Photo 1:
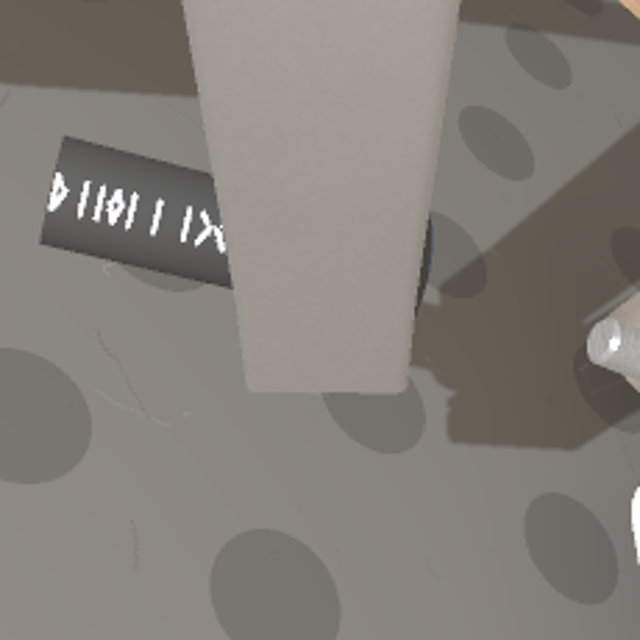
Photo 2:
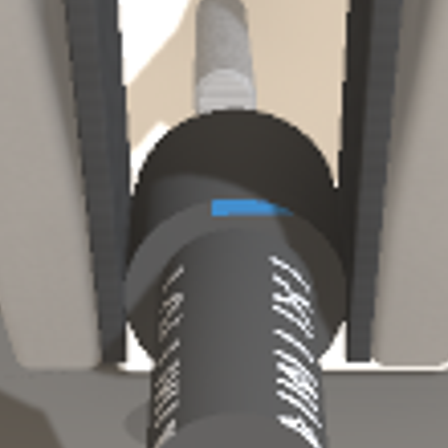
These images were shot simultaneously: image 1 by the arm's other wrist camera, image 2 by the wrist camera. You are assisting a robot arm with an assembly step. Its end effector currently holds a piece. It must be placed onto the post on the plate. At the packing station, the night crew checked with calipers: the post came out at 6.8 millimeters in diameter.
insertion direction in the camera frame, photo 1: [0.85, 0.30, 0.44]
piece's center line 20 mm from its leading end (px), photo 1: (255, 240)
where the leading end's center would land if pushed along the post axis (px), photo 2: (230, 123)
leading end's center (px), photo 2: (235, 200)
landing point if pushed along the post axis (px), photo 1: (589, 351)

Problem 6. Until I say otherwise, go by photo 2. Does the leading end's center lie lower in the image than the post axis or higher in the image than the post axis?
lower

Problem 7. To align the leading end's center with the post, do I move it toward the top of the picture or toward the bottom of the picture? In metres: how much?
0.0023 m up
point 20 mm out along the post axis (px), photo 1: (483, 291)
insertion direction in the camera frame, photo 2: [-0.04, -0.38, 0.93]

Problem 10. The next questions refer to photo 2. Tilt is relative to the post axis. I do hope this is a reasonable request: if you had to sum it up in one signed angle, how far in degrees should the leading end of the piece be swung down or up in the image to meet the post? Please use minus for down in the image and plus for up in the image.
-11°

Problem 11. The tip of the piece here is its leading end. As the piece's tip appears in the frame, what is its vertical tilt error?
Tip tilted up
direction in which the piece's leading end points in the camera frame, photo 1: [0.93, 0.21, 0.29]

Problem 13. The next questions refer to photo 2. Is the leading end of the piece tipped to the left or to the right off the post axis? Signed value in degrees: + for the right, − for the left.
1

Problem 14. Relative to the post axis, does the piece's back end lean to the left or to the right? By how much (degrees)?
1 degree left
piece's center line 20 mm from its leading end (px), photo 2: (236, 311)
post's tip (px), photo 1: (599, 338)
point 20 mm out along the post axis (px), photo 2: (227, 147)
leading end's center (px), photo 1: (404, 277)
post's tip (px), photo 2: (225, 102)
